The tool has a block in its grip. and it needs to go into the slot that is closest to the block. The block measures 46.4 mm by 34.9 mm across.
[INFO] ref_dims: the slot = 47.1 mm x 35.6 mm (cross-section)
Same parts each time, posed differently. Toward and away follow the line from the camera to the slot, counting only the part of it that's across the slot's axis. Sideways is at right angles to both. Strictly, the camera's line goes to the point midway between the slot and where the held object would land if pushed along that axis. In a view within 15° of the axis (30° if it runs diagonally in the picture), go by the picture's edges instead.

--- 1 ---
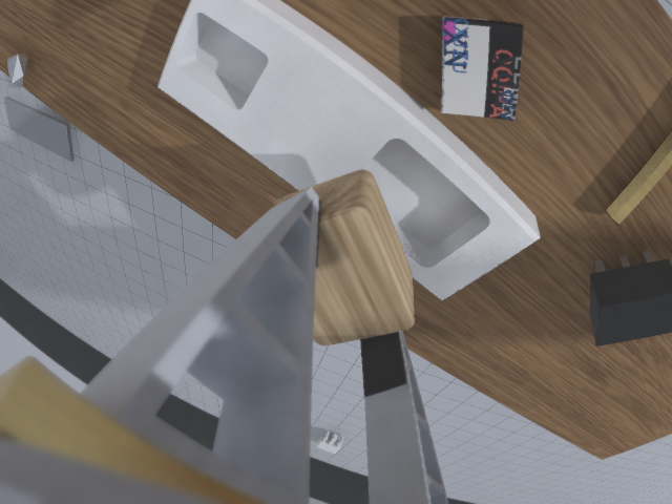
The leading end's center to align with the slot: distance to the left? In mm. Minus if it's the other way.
-19

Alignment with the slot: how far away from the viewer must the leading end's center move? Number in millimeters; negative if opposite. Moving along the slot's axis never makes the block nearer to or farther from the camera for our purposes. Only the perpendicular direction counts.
-11

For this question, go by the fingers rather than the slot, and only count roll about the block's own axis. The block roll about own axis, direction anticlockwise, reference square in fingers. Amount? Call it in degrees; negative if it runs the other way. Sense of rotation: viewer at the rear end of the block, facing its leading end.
-6

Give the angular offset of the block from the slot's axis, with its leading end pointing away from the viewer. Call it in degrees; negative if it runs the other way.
8
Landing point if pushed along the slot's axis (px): (357, 214)

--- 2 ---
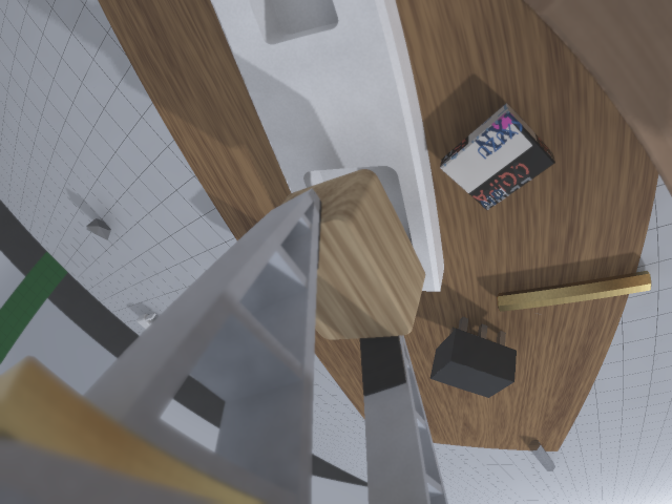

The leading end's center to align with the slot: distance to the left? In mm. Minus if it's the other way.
1

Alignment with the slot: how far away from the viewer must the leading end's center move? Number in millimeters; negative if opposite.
6

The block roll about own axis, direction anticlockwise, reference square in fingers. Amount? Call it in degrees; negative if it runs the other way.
0

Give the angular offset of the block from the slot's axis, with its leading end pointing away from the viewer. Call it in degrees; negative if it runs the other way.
4
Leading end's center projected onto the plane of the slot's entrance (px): (368, 210)

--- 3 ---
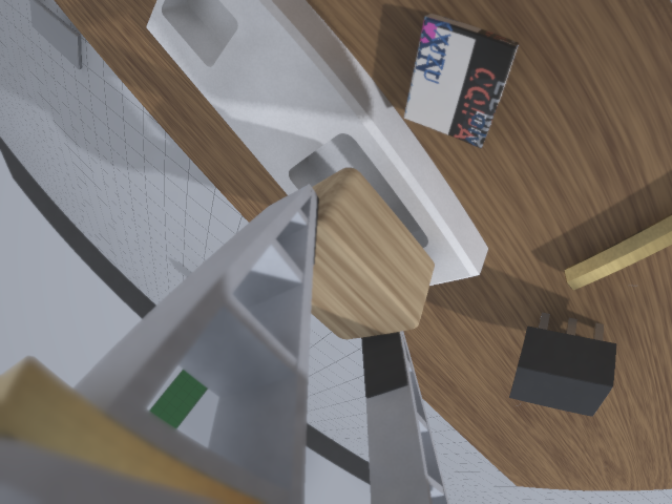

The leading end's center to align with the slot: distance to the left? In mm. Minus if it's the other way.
7

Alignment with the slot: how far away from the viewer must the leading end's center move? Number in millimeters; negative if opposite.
-3

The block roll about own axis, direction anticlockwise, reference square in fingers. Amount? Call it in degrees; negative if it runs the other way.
12
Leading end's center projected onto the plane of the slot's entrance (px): (368, 222)

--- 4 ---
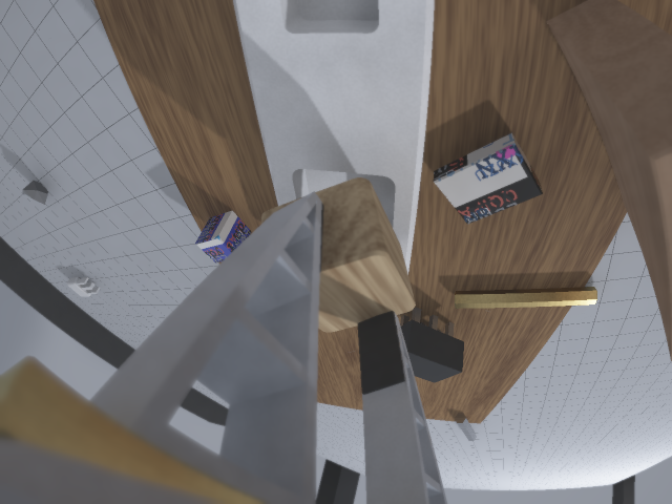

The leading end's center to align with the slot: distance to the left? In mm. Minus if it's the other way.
-2

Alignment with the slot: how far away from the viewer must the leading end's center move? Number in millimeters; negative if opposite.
8

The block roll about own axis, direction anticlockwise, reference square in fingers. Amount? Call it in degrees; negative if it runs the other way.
-8

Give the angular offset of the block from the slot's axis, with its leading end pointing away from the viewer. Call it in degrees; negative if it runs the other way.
-4
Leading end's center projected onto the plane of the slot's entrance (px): (345, 206)

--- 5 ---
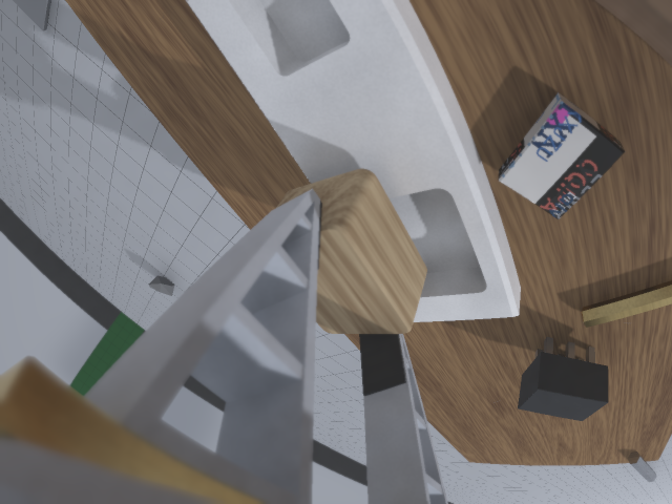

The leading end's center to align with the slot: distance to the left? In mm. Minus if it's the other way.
-23

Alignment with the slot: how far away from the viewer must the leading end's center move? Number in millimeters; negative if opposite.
1

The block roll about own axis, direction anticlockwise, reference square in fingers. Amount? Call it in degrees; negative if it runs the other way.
0

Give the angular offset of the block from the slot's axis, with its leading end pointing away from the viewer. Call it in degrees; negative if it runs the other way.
-1
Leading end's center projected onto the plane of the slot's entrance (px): (361, 226)

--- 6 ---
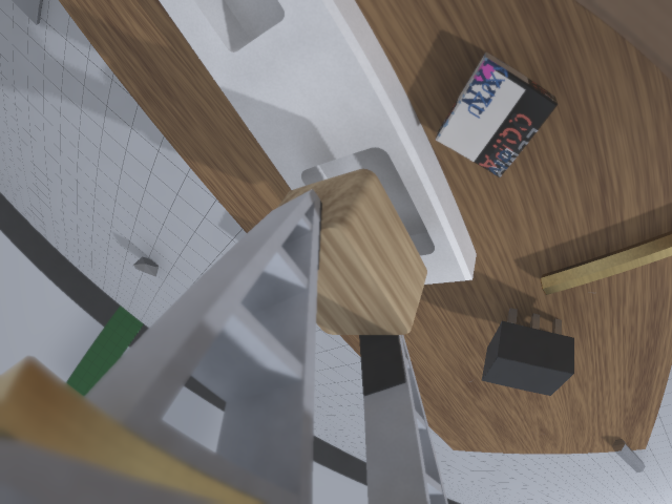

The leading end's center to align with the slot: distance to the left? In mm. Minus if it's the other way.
0

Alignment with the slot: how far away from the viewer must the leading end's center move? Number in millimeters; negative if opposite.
0

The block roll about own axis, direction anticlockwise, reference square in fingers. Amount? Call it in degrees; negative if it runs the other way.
0

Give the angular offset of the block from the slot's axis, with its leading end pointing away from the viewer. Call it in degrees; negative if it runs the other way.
0
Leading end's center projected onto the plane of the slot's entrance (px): (368, 212)

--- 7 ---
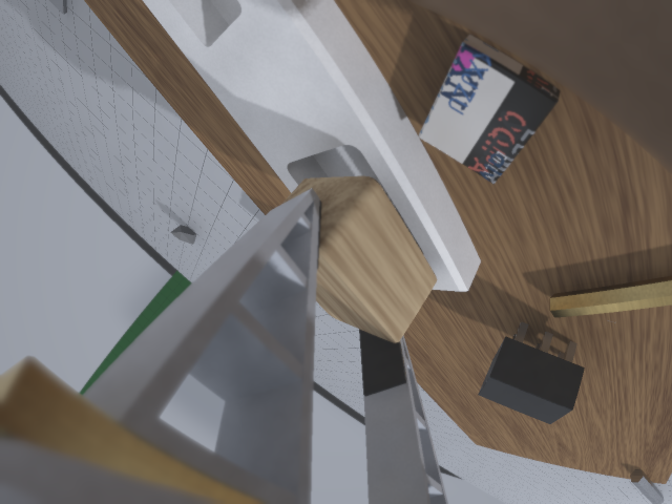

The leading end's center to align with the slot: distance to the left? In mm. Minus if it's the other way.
8

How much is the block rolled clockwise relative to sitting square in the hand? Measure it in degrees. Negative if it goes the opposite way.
0

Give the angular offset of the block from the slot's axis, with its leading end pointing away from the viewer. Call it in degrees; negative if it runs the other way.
-8
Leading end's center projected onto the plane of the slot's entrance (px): (376, 222)

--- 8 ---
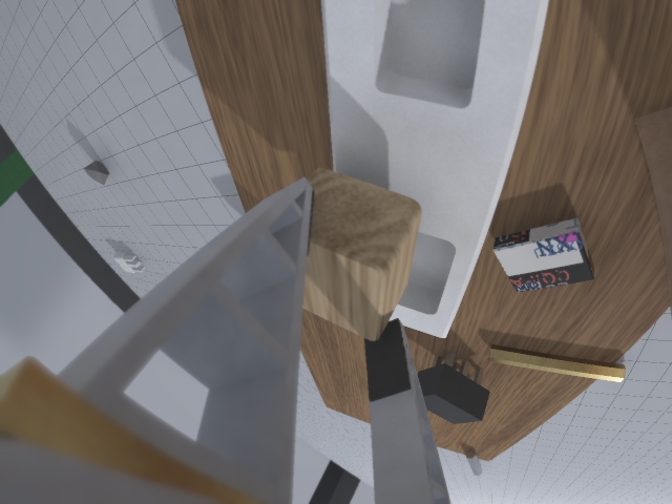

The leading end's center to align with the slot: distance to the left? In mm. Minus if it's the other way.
-17

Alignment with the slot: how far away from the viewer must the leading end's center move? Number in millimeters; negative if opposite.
20

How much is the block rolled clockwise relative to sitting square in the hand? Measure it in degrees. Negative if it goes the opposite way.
32

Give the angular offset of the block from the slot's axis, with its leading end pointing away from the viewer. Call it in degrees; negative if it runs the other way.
-5
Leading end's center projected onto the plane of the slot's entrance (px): (372, 219)
